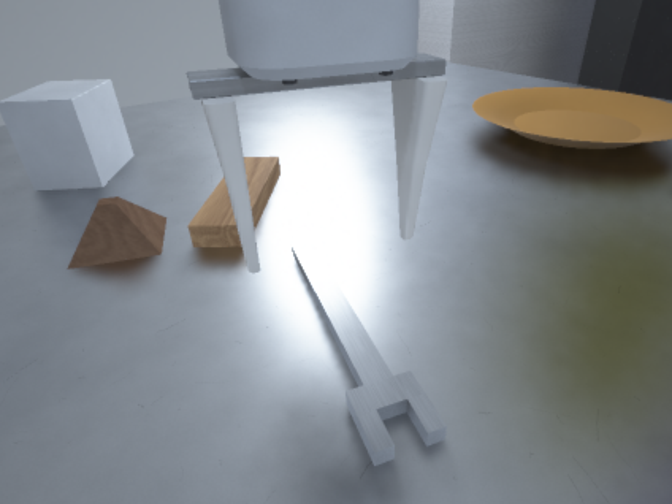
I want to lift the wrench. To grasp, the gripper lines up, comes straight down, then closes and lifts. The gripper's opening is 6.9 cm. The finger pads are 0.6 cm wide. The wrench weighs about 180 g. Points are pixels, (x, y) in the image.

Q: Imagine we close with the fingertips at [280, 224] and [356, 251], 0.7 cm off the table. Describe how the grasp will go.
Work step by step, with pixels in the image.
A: Way in: clear.
Between the pads: nothing. They close 0.3 cm to the side of it.
Answer: The fingers miss it, and close on air.
